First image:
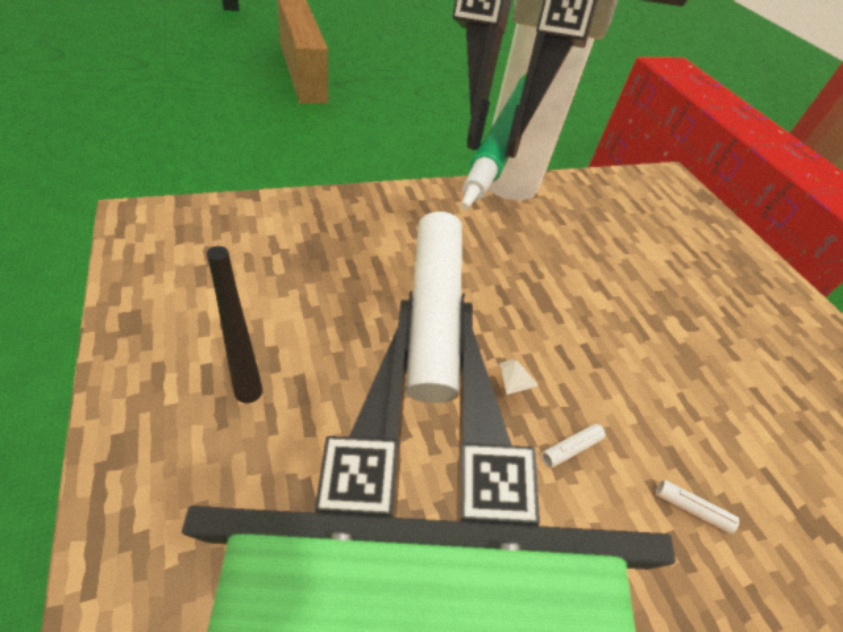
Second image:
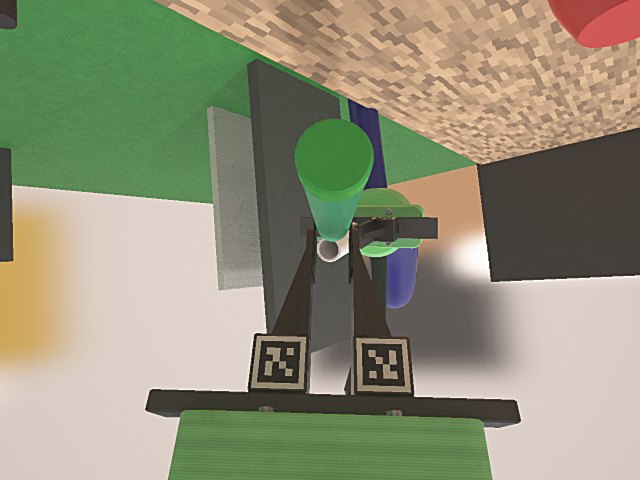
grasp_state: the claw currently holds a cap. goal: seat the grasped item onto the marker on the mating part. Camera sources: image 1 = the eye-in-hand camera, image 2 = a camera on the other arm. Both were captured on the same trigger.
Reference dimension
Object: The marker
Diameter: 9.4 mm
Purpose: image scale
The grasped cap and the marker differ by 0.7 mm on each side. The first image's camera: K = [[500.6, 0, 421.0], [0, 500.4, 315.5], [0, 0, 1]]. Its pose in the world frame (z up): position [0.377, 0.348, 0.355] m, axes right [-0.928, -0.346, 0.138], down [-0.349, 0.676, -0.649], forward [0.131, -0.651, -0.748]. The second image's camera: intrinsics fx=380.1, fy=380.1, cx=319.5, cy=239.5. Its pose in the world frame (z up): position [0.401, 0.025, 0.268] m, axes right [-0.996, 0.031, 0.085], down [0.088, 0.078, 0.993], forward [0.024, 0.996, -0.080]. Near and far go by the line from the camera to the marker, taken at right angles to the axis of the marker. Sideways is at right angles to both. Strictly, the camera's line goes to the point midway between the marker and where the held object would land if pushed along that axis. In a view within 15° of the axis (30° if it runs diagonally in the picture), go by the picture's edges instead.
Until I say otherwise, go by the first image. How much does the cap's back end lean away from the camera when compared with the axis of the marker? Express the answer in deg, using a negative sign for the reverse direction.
7

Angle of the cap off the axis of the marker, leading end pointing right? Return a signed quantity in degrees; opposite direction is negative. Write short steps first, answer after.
Leading end at [440, 226]
50 mm back along its center line: [433, 372]
If it were straight, that would be at [375, 337]
The difference has a component of 69.2 px right
At about 3.93 px/mm, that's 69.2 / 3.93 = 17.6 mm
Its back end leans asin(17.6 / 50) = 21° that way, so its leading end points left
Answer: -21

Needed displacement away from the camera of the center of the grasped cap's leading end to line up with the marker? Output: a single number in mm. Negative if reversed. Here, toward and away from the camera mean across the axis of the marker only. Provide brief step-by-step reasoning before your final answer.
Leading end at [440, 226], marker at [464, 206]
Gap along the axis ≈ 22.6 mm
Pushed straight on, it lands at [461, 190]
Its miss has a component of 12.2 px closer to the camera
Scale that way ≈ 2.44 px/mm
Offset = 12.2 / 2.44 = 5.0 mm
Answer: 5.0
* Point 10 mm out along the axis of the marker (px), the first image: [456, 221]
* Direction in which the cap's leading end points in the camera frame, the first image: [0.05, -0.86, 0.51]
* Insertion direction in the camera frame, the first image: [0.34, -0.67, 0.66]
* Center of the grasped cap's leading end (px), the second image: [328, 249]
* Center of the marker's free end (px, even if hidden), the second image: [332, 233]
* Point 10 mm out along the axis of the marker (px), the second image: [332, 235]
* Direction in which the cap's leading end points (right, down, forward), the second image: [-0.33, 0.13, -0.94]
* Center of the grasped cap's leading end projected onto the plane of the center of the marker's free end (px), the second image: [328, 246]

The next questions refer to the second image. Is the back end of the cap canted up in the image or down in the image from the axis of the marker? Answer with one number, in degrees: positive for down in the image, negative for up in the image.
-13

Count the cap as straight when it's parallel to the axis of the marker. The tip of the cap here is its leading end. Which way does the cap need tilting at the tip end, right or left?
Right

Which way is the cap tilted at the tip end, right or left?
Left
